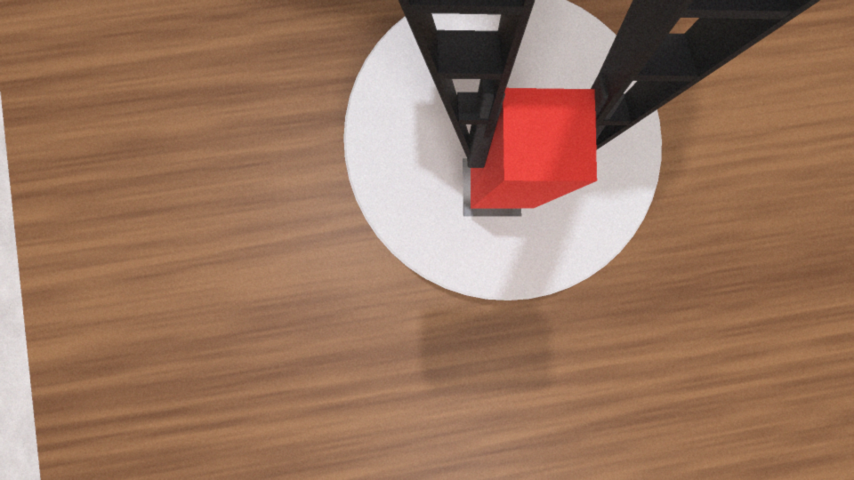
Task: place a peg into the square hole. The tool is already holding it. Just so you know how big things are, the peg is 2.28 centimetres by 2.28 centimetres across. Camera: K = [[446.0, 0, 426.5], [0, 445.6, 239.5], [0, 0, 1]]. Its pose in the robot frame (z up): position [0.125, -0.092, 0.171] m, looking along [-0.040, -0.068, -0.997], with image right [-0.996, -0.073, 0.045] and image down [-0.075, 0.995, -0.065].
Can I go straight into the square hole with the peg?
Yes. It's lined up and straight, so guide it straight in.
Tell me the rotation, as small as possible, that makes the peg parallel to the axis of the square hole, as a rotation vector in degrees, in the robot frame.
[0, 0, 0]
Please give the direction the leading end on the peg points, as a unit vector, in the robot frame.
[0.01, -0.01, -1.00]
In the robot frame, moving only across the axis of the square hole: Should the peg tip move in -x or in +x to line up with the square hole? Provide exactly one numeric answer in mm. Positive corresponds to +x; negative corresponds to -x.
0.0
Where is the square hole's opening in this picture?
(492, 187)
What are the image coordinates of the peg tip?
(501, 177)
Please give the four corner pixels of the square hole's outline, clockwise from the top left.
(462, 158), (520, 158), (521, 216), (463, 216)
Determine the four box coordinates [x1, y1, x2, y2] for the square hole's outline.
[462, 158, 521, 216]
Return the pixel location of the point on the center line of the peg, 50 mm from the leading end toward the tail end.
(545, 138)
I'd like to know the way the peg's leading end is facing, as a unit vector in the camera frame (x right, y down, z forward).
[-0.05, 0.06, 1.00]
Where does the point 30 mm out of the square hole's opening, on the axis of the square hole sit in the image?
(509, 171)
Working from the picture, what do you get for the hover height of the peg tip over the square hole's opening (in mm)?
18.3 mm
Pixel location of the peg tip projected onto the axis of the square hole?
(501, 178)
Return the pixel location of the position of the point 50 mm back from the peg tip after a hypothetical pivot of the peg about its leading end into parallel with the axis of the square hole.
(543, 136)
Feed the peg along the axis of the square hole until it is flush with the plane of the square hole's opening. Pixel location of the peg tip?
(492, 186)
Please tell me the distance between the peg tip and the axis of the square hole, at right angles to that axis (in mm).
0.3 mm
